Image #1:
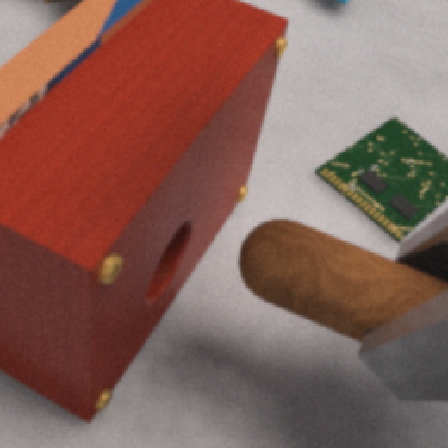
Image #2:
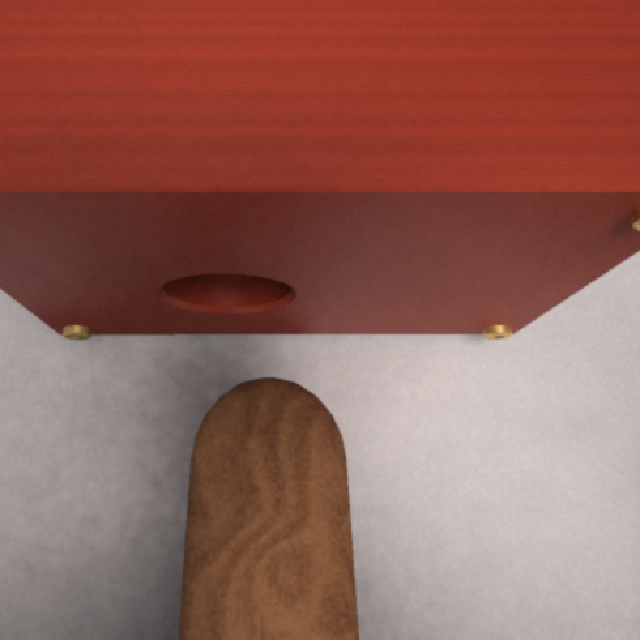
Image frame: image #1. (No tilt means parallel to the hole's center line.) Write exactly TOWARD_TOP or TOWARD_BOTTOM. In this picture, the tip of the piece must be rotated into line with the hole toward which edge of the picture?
TOWARD_TOP
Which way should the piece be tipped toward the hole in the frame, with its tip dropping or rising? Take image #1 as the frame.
rising
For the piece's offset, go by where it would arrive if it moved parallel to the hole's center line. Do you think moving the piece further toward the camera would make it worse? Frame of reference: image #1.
Yes
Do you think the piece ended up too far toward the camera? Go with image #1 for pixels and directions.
Yes
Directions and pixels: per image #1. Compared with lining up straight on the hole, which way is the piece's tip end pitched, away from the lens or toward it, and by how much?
Away from the lens, 4.6°
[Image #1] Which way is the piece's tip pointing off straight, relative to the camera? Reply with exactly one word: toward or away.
away
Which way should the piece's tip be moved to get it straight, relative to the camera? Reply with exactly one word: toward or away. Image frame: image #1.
toward
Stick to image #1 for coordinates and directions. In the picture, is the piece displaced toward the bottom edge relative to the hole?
No
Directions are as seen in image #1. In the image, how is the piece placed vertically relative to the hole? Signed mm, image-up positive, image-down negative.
+11.1 mm
